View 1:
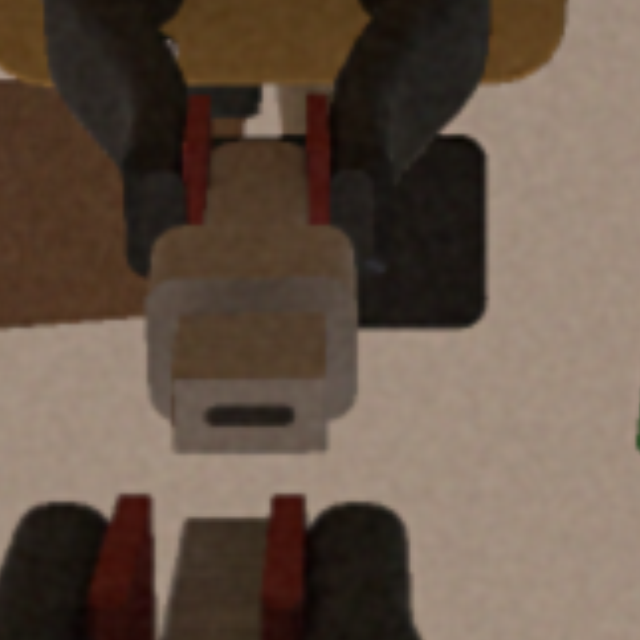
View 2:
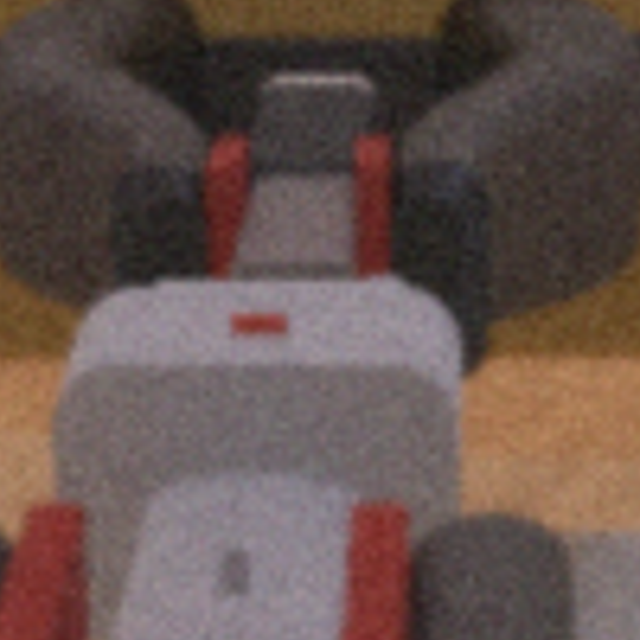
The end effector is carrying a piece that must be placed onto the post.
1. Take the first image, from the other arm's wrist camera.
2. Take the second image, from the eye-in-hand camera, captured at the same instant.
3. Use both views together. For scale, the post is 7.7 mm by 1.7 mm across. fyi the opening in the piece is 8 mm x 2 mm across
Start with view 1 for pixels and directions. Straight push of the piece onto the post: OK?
No. Swing the piece's rear end 3 deg right and 8 deg away from the camera, pivoting on its leading end. Then push it straight on.

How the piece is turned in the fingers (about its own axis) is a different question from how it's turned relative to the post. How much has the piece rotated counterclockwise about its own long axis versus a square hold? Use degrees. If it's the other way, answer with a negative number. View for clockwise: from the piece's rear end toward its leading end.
0
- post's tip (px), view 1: [232, 527]
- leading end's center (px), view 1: [249, 415]
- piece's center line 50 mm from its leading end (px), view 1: [256, 217]
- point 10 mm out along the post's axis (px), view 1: [238, 486]
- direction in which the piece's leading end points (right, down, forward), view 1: [0.02, 0.50, -0.86]
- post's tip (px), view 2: [292, 276]
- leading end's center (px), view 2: [282, 346]
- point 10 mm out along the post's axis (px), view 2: [288, 298]
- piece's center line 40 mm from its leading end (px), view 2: [243, 596]
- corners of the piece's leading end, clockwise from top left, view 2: [155, 279], [407, 278], [408, 413], [159, 414]
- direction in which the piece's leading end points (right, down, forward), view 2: [0.01, -0.38, 0.93]
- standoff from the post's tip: 29.4 mm
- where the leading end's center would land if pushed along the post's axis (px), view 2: [292, 277]
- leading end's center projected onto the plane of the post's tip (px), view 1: [233, 527]

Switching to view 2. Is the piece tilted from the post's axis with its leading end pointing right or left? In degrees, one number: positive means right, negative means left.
+1
